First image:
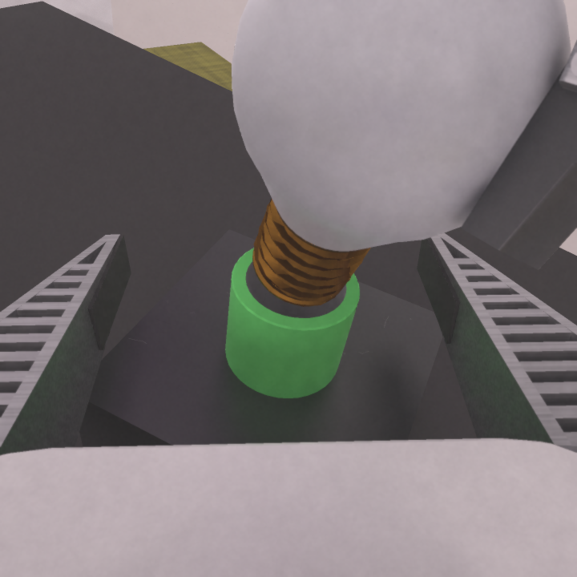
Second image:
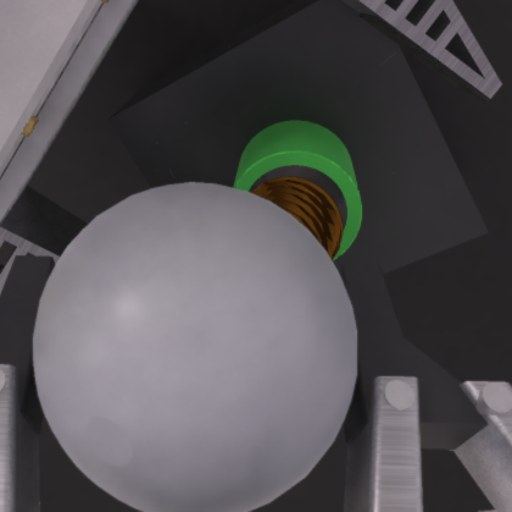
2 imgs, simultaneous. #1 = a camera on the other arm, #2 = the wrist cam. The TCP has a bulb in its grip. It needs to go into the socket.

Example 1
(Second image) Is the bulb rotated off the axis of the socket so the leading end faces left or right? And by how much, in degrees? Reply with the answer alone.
17° right
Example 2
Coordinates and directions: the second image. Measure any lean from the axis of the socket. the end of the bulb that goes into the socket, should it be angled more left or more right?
left
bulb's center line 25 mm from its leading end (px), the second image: (260, 262)
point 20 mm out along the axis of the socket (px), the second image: (294, 249)
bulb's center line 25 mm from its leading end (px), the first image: (329, 204)
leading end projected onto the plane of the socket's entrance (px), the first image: (296, 281)
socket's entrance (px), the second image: (294, 213)
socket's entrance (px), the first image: (296, 281)
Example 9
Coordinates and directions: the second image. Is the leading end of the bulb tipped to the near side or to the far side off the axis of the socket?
far side
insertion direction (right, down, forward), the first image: [-0.13, 0.73, 0.67]
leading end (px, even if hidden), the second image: (294, 222)
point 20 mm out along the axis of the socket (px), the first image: (308, 220)
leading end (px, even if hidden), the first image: (299, 264)
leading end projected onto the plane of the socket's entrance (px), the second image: (294, 213)
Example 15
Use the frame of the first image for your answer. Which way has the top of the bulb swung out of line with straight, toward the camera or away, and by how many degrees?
Toward the camera, 14°
